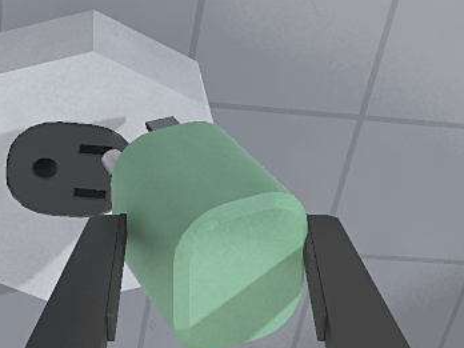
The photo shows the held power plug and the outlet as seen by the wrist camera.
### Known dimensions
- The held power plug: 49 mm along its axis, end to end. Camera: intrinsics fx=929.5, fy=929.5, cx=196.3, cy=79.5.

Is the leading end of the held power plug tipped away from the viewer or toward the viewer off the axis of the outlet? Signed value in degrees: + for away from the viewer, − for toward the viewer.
7

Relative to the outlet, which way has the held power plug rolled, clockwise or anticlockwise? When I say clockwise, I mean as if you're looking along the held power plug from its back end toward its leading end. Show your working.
Across its leading end, its midline runs from (100, 161) to (172, 144)
Matched to the outlet, that would run from (101, 156) to (171, 149)
So it's rolled about 8° anticlockwise
So: anticlockwise

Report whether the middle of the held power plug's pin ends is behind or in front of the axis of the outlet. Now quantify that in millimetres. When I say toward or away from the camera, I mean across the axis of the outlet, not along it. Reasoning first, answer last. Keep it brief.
Leading end at (137, 152), outlet at (70, 171)
Gap along the axis ≈ 13.9 mm
Pushed straight in, it lands at (134, 116)
Its miss has a component of 54.0 px toward the viewer
Scale that way ≈ 3.58 px/mm
Offset = 54.0 / 3.58 = 15.1 mm
So: 15.1 mm in front

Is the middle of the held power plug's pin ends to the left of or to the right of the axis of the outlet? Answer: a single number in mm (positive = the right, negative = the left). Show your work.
Leading end at (137, 152), outlet at (70, 171)
Gap along the axis ≈ 13.9 mm
Pushed straight in, it lands at (134, 116)
Its miss has a component of 64.2 px to the right
Scale that way ≈ 4.39 px/mm
Offset = 64.2 / 4.39 = 14.6 mm
So: 14.6

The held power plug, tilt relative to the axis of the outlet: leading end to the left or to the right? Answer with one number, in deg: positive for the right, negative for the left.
-21
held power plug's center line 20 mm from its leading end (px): (176, 198)
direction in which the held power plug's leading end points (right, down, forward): [-0.44, -0.39, 0.81]
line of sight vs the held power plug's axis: 36°
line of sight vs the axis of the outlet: 37°
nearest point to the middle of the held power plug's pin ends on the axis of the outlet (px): (69, 209)
